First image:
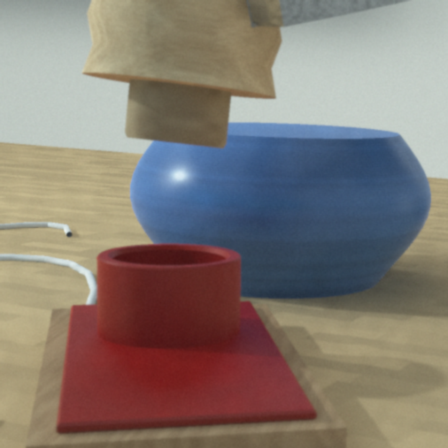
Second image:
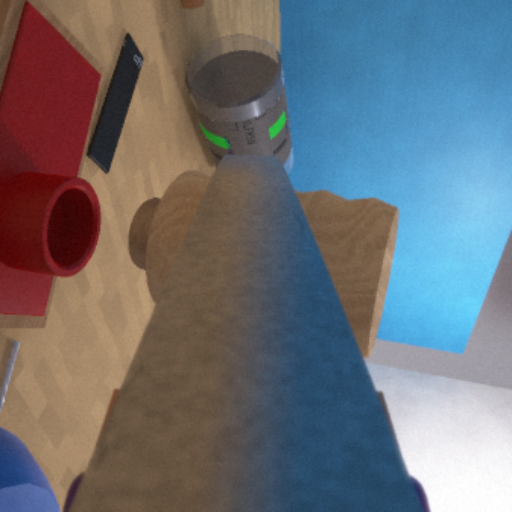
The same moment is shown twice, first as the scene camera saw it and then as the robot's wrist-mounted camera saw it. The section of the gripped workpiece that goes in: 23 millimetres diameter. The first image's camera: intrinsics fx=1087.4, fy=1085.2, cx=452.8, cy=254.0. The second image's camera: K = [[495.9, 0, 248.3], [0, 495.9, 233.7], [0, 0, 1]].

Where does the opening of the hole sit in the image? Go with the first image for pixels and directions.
(170, 254)
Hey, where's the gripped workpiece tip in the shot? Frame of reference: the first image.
(175, 143)
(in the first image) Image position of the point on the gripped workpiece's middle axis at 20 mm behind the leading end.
(183, 56)
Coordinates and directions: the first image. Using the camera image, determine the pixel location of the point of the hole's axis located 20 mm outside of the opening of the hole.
(170, 170)
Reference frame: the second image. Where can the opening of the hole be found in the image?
(74, 227)
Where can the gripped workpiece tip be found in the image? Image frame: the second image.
(148, 233)
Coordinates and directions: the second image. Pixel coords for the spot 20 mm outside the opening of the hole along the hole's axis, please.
(129, 235)
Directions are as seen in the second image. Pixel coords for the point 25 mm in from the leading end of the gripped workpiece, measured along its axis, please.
(220, 248)
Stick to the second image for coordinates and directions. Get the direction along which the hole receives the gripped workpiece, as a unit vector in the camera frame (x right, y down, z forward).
[-0.96, -0.13, 0.23]
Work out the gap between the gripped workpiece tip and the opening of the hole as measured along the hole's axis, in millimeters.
26.7 mm
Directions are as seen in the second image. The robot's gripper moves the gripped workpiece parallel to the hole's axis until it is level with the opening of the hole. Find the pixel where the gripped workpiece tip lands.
(73, 222)
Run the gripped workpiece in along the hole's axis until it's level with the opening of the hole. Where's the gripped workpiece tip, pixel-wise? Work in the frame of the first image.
(175, 255)
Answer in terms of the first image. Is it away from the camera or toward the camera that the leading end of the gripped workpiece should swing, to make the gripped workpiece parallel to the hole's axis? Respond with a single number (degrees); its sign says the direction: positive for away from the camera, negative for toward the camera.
4
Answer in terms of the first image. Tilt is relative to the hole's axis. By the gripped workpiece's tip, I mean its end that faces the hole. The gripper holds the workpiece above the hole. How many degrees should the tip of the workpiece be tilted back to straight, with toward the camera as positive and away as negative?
-4°
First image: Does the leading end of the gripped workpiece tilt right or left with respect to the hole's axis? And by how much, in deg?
left, 5°
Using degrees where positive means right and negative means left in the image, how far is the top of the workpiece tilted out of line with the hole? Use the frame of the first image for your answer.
5°
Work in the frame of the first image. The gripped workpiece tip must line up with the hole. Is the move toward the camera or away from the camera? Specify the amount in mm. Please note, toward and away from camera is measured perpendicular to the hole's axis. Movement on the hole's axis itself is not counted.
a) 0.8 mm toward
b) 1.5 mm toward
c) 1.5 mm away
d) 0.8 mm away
c
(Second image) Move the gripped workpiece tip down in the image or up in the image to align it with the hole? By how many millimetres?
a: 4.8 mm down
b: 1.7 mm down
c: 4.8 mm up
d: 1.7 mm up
b
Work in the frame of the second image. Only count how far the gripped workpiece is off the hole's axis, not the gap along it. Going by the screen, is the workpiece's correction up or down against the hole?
The correction is down on the screen.
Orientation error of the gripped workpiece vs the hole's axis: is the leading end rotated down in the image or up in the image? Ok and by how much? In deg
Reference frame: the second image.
up, 3°
